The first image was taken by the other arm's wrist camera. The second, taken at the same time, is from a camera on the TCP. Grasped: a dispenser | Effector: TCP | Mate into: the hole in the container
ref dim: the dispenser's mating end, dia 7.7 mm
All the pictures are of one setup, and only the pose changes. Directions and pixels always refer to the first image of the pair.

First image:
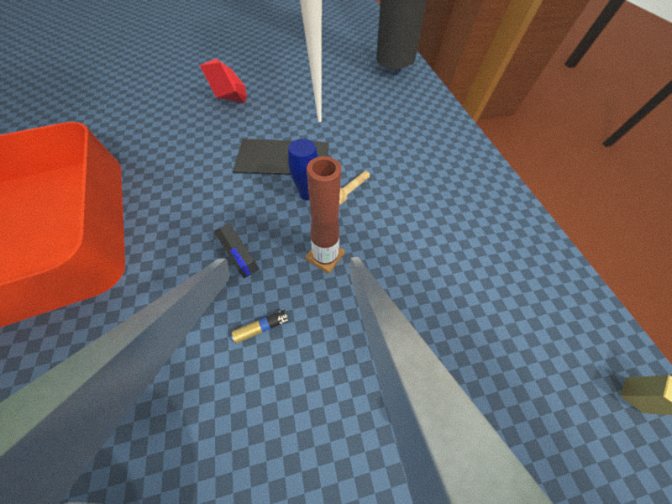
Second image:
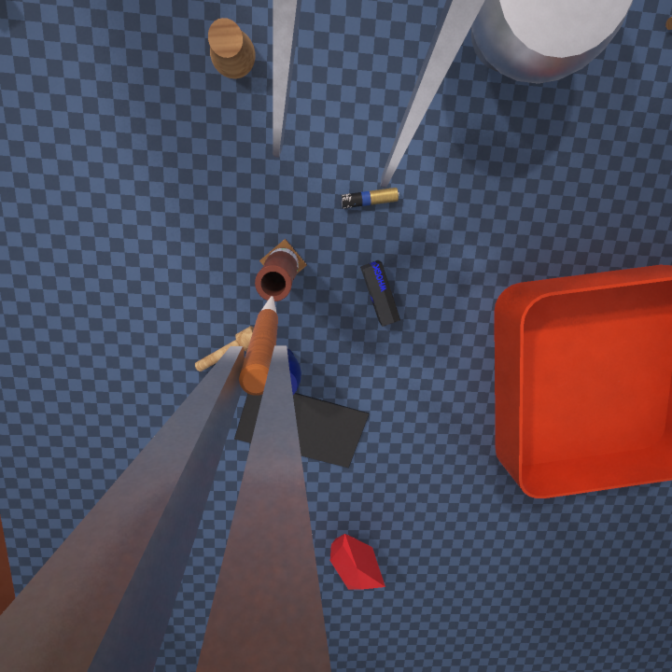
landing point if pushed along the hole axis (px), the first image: (320, 165)

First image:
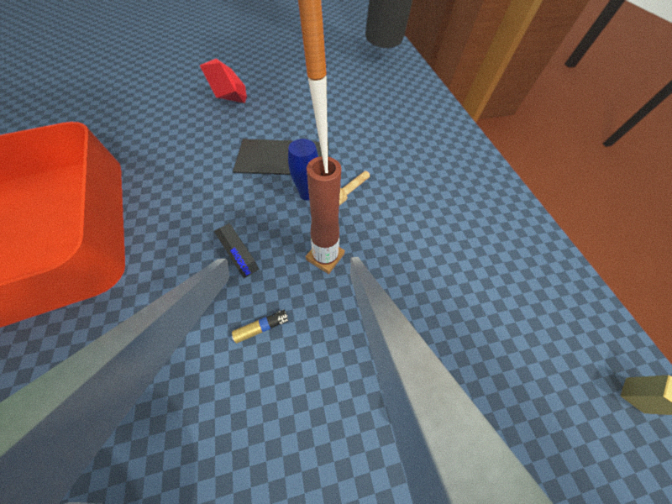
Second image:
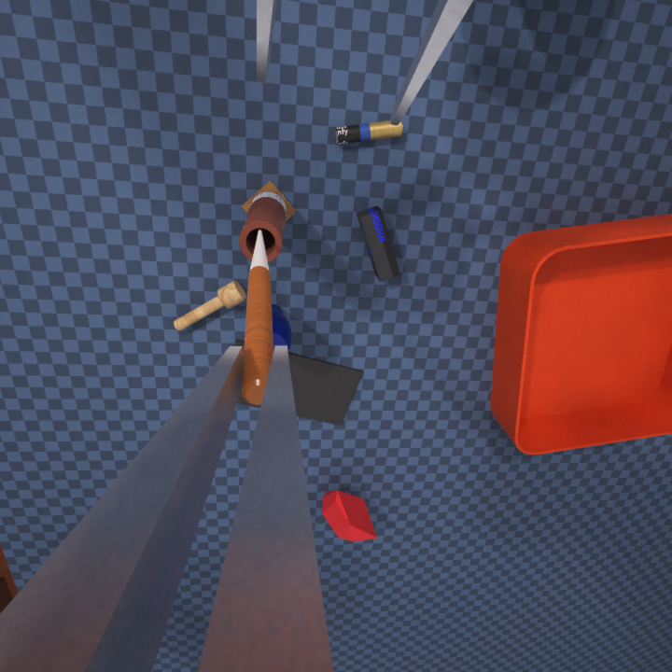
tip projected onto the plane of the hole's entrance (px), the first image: (326, 174)
